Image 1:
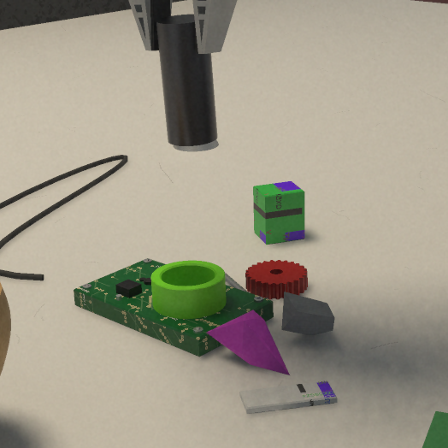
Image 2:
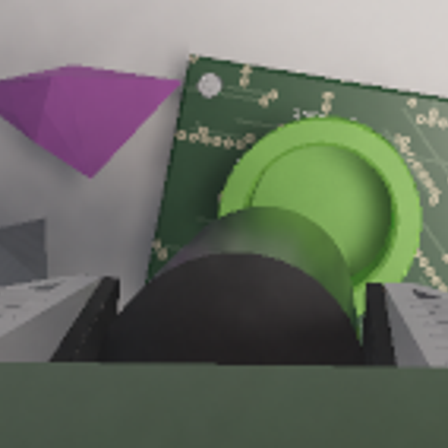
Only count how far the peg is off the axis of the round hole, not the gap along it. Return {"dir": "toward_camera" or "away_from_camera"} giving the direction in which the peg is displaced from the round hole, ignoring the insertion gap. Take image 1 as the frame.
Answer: {"dir": "toward_camera"}
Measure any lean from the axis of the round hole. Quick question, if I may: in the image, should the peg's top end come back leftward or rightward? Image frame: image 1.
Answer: It should come back 2° rightward.
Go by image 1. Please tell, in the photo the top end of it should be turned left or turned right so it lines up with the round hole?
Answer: right
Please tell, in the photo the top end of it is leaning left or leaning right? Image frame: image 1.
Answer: left
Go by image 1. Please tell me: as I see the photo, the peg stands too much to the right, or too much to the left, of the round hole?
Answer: Too much to the right
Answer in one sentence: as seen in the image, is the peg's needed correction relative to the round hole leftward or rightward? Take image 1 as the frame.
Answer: Its needed correction is leftward.
